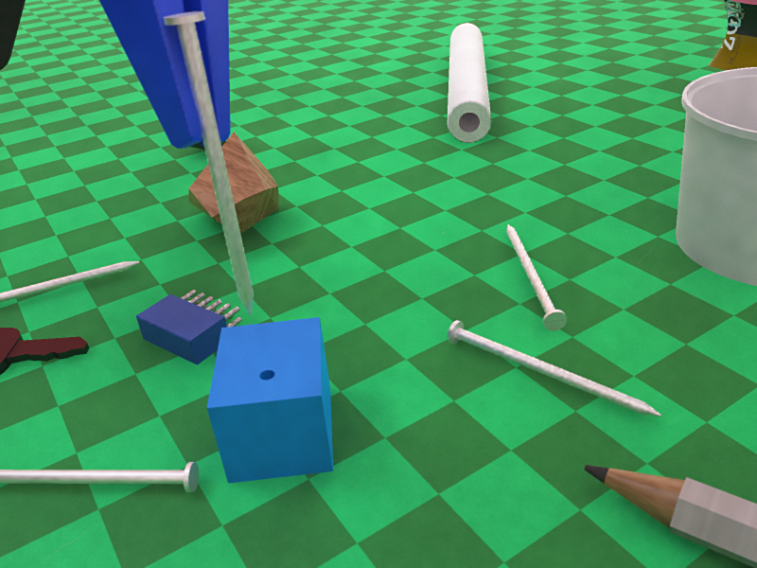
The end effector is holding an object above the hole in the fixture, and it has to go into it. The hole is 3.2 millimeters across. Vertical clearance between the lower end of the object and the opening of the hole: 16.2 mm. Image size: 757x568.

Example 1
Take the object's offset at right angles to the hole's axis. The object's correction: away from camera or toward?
Away from the camera.

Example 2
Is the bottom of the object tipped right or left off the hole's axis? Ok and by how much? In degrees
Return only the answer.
0 deg

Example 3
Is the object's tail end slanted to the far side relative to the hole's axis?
yes

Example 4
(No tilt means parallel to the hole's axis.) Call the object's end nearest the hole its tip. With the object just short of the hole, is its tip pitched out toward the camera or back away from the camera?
Out toward the camera

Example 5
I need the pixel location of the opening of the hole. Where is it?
(267, 374)

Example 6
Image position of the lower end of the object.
(250, 314)

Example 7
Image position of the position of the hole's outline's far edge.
(266, 370)

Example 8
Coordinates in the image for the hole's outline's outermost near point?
(268, 379)

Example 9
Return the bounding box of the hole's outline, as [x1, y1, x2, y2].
[259, 369, 274, 380]

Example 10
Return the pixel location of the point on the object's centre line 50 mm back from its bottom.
(188, 39)

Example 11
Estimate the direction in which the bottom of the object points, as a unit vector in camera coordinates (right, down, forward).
[0.11, 0.88, 0.46]

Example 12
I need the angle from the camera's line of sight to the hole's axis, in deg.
51 deg

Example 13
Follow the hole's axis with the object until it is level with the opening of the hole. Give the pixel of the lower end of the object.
(264, 379)

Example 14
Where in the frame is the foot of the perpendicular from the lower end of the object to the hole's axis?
(253, 309)

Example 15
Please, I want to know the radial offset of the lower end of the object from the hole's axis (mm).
1.5 mm
